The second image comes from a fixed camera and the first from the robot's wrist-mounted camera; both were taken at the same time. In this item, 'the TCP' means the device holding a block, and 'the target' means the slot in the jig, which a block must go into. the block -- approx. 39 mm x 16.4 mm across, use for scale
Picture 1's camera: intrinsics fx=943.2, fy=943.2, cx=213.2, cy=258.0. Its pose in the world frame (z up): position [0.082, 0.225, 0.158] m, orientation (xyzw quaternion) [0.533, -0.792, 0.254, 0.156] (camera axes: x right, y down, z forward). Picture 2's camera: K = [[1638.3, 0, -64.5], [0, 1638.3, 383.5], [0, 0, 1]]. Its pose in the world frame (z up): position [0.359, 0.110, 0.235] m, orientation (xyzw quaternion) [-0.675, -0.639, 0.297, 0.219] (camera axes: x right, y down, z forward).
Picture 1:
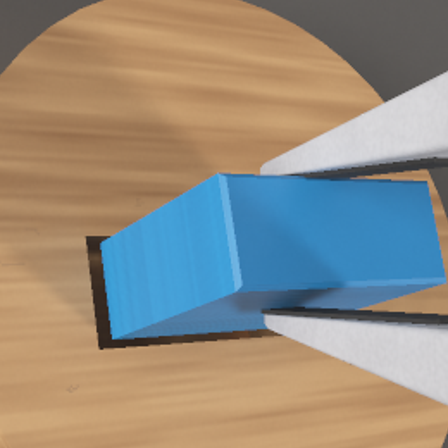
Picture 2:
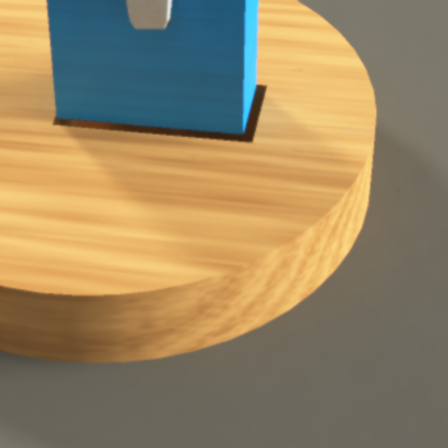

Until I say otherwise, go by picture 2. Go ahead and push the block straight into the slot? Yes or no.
Yes. It's lined up and straight, so slide it straight in.
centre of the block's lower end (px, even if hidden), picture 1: [203, 287]
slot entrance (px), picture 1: [199, 287]
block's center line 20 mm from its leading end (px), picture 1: [267, 261]
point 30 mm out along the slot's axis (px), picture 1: [300, 246]
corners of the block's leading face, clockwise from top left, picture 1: [103, 248], [282, 246], [294, 323], [113, 335]
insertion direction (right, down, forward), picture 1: [-0.52, 0.24, 0.82]
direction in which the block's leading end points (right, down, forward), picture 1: [-0.52, 0.24, 0.82]
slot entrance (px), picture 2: [159, 105]
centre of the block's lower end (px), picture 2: [156, 104]
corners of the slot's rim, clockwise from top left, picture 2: [73, 69], [267, 85], [252, 143], [52, 125]
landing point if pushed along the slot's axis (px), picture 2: [156, 104]
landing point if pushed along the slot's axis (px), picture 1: [203, 288]
